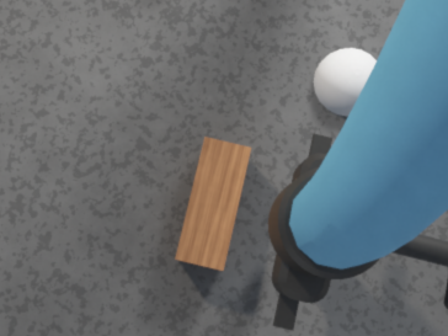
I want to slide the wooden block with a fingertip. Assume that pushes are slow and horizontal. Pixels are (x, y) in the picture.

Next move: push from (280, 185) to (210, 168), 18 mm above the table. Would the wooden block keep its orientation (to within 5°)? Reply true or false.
false
